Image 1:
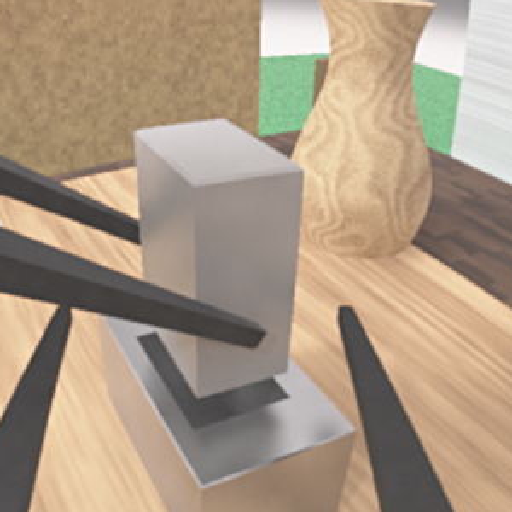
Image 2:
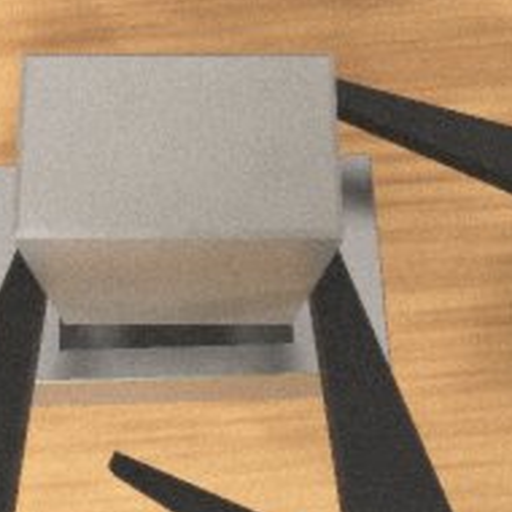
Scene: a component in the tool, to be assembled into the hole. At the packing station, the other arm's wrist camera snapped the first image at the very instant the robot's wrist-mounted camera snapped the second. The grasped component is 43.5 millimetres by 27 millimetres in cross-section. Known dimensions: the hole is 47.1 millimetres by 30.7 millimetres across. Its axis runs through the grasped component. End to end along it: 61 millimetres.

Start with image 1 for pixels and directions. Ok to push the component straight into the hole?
Yes. It's lined up and straight, so guide it straight in.

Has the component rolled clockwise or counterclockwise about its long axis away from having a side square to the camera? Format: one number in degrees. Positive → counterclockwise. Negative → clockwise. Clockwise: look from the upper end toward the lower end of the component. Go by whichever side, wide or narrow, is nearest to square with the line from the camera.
23
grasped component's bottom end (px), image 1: x=211, y=343
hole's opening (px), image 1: x=208, y=365
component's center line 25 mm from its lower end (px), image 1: x=212, y=270
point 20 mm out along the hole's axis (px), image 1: x=208, y=311
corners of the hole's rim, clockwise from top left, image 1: x=135, y=336, x=219, y=314, x=291, y=397, x=193, y=430
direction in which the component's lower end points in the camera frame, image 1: [0.01, 0.82, 0.57]
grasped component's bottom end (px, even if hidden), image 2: x=177, y=258
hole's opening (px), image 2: x=174, y=273
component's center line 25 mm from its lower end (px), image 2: x=177, y=220
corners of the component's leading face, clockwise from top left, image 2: x=74, y=198, x=281, y=198, x=285, y=320, x=70, y=320
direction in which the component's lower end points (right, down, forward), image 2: [0.00, 0.28, 0.96]
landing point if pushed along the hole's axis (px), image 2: x=177, y=269
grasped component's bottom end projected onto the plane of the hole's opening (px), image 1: x=211, y=366
